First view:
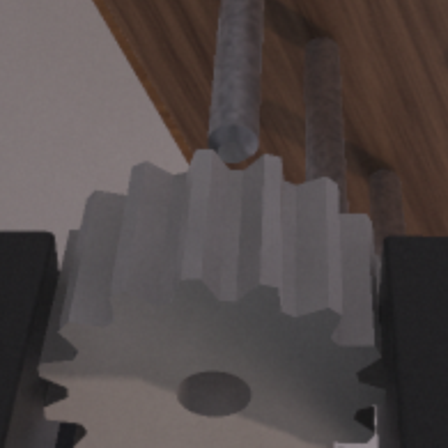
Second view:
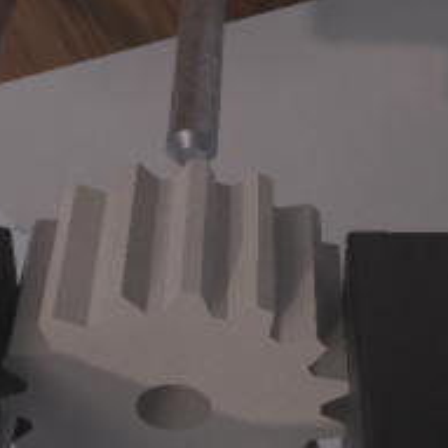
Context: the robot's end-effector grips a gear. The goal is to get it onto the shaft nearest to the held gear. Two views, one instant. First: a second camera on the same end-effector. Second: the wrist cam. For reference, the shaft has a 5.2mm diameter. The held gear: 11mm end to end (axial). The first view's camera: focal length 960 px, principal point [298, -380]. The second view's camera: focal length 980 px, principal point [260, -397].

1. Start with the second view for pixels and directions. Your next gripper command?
It's lined up and straight, so push it straight on.

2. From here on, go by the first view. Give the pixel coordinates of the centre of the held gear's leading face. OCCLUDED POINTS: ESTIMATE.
[223, 259]

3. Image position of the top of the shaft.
[232, 152]

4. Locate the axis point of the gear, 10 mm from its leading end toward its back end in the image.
[214, 383]

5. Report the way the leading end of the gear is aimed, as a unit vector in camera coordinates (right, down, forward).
[0.00, -0.39, 0.92]

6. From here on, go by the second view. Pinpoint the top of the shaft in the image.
[190, 158]

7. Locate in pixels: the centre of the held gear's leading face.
[183, 269]

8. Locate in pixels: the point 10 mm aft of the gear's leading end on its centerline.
[174, 396]

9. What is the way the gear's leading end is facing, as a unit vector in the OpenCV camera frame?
[0.00, -0.39, 0.92]

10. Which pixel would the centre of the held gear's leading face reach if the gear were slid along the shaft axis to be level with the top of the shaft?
[192, 159]

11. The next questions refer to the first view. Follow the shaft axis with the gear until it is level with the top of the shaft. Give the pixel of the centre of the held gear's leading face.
[230, 152]
